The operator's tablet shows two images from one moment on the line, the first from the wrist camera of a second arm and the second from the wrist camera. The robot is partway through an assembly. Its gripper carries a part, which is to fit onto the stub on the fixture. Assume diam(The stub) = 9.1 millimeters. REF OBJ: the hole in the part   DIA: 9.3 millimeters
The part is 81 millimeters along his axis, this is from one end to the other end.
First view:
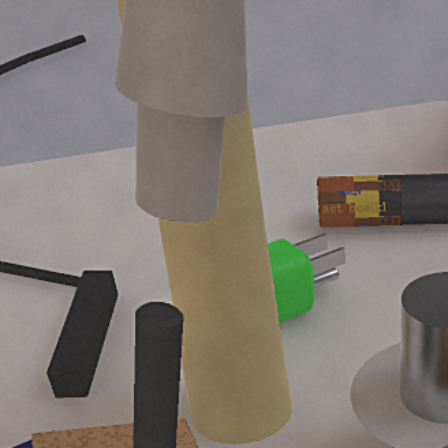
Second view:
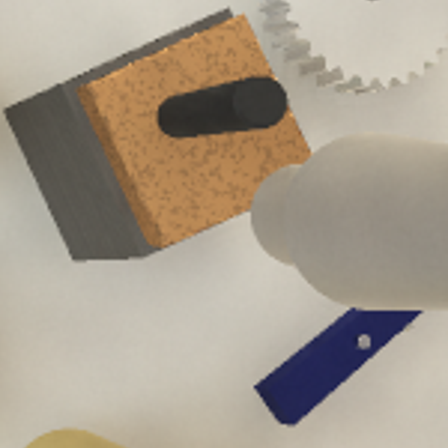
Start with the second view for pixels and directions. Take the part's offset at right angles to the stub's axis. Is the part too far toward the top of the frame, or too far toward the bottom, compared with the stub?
Too far toward the bottom
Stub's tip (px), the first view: (159, 311)
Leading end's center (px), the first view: (177, 205)
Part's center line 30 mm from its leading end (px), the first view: (184, 44)
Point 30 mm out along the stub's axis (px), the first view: (165, 157)
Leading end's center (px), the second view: (302, 215)
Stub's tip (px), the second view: (262, 101)
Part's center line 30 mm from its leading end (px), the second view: (406, 223)
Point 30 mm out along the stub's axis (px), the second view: (348, 86)
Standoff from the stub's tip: 13.8 mm
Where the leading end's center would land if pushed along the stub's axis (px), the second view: (266, 212)
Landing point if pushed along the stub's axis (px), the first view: (173, 268)
